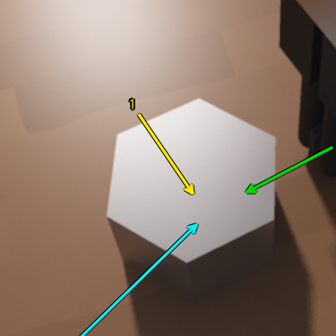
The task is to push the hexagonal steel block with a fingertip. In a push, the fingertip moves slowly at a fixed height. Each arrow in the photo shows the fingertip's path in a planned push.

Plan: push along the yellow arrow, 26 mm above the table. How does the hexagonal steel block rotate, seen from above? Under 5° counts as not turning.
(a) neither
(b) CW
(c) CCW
a

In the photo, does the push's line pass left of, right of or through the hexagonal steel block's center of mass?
Through it

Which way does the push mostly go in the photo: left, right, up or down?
down

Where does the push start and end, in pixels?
From (139, 114) to (192, 193)
